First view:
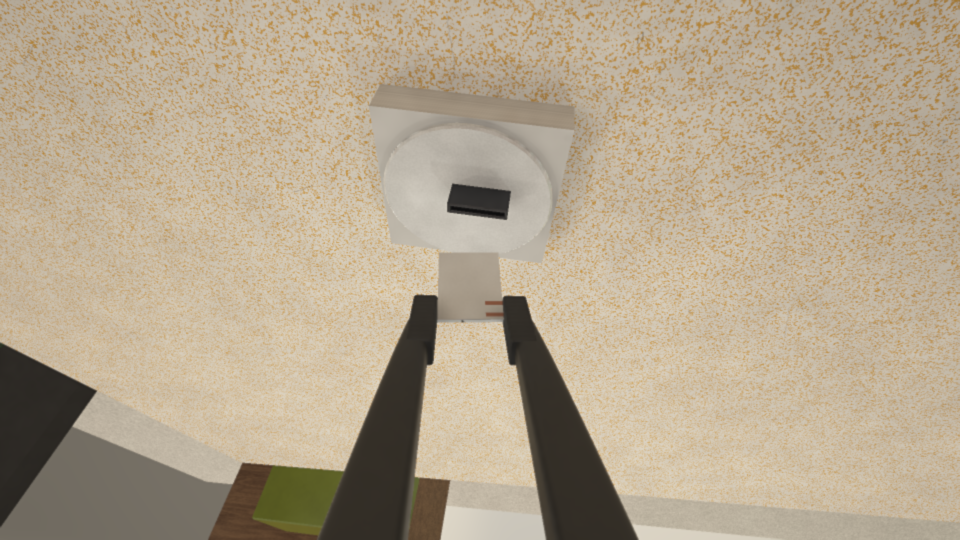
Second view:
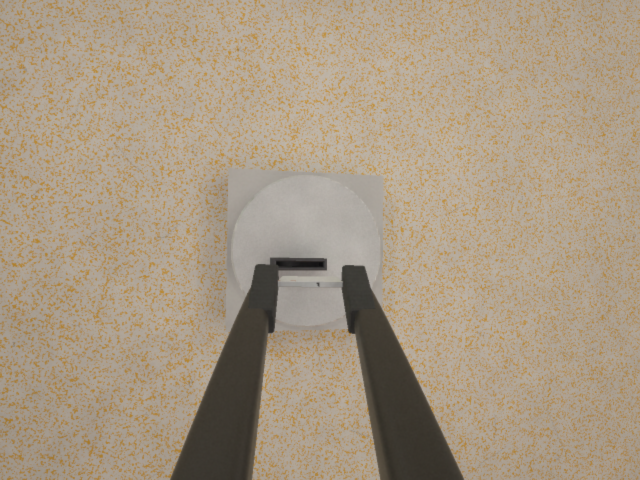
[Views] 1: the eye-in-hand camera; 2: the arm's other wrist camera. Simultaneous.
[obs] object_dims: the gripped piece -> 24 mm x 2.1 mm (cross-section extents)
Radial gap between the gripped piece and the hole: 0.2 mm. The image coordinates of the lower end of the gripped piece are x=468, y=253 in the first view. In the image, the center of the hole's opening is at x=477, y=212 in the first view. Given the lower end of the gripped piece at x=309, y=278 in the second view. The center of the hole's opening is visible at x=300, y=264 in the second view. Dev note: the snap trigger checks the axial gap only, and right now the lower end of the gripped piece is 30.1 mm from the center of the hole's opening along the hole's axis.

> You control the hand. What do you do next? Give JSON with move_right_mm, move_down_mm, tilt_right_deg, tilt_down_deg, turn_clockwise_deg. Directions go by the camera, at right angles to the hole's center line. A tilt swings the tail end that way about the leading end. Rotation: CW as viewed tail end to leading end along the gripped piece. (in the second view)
{"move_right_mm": 0.5, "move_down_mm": -5.4, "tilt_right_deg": 10, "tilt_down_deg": 0, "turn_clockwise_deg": 0}

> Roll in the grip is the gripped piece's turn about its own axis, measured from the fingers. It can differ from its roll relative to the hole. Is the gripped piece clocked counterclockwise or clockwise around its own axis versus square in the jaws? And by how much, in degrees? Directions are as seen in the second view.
0 deg

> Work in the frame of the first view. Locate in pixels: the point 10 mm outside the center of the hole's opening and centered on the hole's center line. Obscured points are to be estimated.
x=474, y=227

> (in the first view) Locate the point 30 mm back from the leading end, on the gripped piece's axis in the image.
x=470, y=316

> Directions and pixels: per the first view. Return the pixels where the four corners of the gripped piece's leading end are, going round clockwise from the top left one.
x=438, y=252, x=498, y=252, x=497, y=255, x=439, y=255

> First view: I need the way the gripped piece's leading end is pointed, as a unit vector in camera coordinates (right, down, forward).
[-0.04, -0.78, 0.62]

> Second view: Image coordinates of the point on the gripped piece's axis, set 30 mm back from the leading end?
x=310, y=284

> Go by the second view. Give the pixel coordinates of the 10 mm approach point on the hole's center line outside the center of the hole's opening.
x=303, y=264

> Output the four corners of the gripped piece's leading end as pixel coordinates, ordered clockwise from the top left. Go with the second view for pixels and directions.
x=282, y=276, x=337, y=276, x=337, y=281, x=282, y=280

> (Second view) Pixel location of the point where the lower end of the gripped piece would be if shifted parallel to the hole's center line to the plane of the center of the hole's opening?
x=299, y=274

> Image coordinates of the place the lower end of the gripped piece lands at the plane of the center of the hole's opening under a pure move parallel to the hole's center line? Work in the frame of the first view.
x=478, y=203

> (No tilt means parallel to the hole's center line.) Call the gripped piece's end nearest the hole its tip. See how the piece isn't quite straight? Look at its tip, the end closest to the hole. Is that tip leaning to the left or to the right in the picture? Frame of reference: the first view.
Left

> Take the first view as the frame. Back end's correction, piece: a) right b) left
b
